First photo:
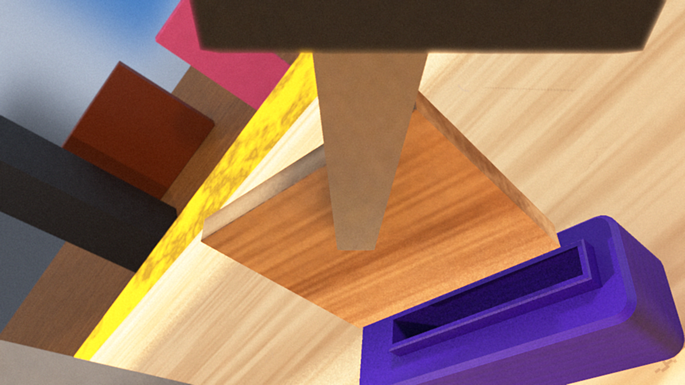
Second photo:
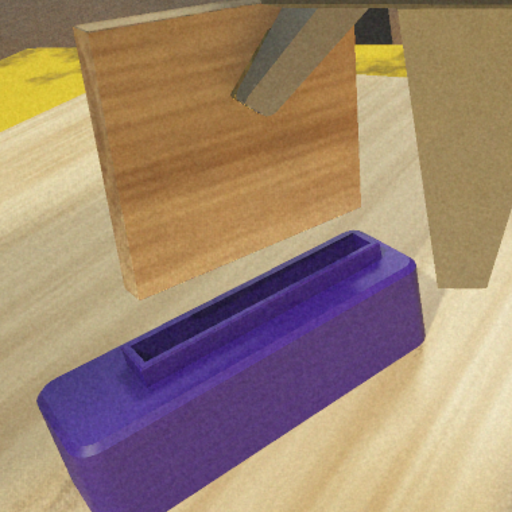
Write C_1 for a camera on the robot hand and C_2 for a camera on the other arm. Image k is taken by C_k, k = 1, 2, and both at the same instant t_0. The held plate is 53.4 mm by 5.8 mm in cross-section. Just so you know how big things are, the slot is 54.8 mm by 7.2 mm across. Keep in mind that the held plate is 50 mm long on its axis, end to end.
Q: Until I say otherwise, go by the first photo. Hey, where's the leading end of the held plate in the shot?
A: (448, 281)
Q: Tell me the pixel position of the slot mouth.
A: (475, 300)
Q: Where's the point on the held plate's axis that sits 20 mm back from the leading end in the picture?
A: (395, 243)
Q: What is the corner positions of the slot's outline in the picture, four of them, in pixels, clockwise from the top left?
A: (393, 319), (577, 245), (583, 274), (392, 344)
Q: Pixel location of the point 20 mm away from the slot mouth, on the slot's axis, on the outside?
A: (419, 265)
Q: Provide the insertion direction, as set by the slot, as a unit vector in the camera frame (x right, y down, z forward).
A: [0.73, 0.48, 0.48]
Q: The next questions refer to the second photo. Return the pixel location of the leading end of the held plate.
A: (254, 244)
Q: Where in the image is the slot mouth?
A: (260, 290)
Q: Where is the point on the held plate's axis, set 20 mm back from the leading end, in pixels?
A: (245, 156)
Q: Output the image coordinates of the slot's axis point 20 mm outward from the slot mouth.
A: (239, 209)
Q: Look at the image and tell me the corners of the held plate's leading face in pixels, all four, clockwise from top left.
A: (124, 289), (345, 199), (361, 207), (139, 301)
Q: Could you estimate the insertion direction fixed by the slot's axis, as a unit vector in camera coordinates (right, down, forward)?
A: [0.09, 0.88, 0.46]
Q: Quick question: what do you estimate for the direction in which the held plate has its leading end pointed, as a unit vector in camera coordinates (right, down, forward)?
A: [-0.01, 0.90, 0.43]
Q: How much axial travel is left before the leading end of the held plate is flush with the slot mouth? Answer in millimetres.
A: 11 mm
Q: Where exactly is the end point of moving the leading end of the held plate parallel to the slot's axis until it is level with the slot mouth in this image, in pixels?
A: (265, 288)
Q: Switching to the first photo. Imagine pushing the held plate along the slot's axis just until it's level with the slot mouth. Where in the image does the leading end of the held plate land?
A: (479, 300)
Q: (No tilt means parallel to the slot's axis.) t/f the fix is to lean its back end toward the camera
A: false
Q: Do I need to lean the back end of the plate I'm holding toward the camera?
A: No.
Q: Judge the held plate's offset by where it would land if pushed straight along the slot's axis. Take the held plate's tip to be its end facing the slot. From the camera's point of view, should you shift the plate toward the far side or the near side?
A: The far side
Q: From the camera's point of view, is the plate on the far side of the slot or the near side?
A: The near side
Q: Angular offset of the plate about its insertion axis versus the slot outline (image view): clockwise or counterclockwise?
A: counterclockwise
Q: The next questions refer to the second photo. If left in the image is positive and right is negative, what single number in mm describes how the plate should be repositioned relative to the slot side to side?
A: +1 mm
